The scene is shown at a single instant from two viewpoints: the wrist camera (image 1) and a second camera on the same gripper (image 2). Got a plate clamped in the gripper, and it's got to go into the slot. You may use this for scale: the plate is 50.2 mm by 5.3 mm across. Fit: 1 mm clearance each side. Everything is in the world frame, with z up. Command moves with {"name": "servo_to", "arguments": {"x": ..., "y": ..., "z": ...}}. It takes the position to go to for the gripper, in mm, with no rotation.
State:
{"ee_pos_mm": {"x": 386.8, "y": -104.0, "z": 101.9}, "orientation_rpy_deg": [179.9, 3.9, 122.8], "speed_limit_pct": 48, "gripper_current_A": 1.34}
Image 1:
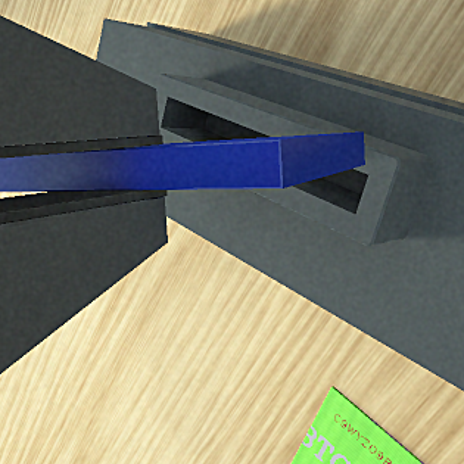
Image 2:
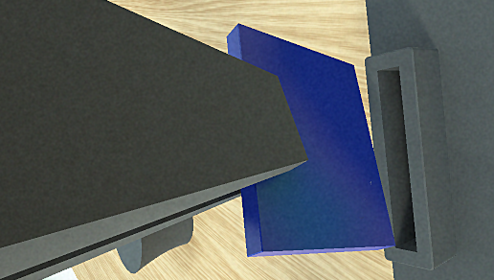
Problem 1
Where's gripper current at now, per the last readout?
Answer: 1.34 A
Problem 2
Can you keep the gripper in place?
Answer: {"name": "servo_to", "arguments": {"x": 386.8, "y": -104.0, "z": 101.9}}
